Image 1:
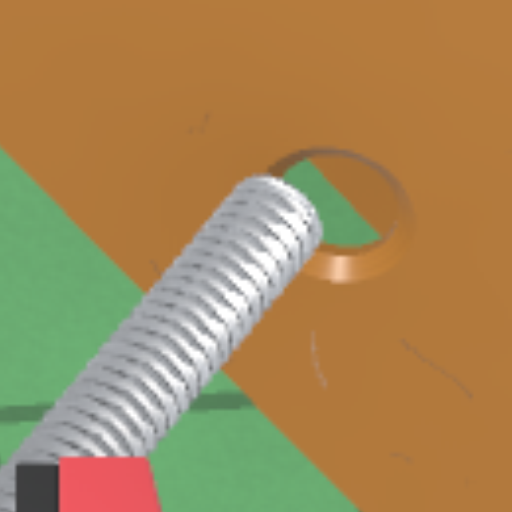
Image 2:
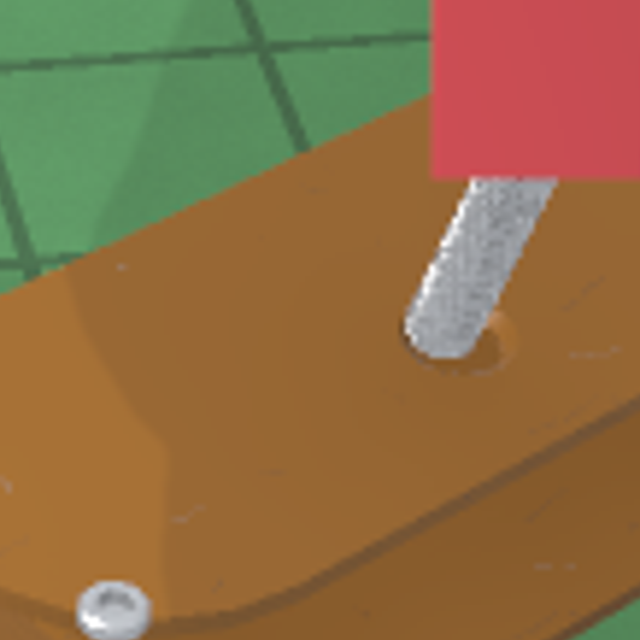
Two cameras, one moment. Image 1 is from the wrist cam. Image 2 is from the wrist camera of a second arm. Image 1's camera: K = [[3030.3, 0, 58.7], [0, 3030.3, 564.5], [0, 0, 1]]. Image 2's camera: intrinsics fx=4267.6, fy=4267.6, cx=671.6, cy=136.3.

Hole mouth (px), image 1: (333, 215)
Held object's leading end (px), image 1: (280, 212)
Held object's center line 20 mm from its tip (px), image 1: (94, 438)
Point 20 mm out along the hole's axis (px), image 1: (260, 434)
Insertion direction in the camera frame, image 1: [0.26, -0.67, 0.69]
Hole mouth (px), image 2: (459, 336)
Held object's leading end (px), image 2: (441, 329)
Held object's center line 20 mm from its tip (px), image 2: (505, 197)
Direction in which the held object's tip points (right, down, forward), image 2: [-0.29, 0.54, 0.79]
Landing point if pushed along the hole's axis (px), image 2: (437, 355)
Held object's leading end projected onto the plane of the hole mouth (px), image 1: (290, 184)

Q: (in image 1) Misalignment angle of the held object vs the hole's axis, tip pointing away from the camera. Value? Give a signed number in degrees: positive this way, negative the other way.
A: -12

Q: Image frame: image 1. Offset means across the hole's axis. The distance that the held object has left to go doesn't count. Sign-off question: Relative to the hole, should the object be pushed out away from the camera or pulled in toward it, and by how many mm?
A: Out away from the camera, 1.2 mm

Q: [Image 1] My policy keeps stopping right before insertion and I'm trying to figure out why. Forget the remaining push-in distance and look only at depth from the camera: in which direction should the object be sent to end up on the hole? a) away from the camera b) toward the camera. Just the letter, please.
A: a

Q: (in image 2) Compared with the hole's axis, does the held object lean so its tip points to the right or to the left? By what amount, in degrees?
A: Left, 10°

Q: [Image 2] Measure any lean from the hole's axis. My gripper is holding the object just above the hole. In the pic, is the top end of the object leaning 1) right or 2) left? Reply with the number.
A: 1

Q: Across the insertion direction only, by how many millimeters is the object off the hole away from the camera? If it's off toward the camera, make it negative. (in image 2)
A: -2.8 mm

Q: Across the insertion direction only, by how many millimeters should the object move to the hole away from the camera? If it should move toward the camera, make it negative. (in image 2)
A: +2.8 mm
